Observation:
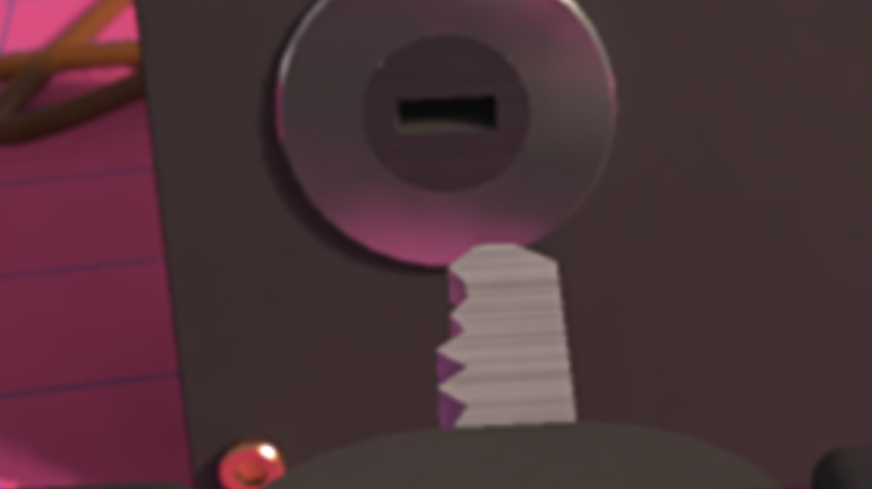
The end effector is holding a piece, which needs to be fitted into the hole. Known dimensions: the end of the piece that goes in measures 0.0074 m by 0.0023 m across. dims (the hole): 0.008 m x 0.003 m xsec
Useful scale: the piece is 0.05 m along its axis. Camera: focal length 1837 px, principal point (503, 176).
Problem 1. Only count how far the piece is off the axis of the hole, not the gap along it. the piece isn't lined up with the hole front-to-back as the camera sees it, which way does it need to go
back, away from the camera
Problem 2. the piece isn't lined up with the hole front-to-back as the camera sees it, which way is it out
forward, toward the camera
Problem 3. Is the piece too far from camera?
No
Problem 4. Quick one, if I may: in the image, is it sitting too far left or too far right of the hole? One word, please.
right
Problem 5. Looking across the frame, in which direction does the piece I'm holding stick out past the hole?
To the right.
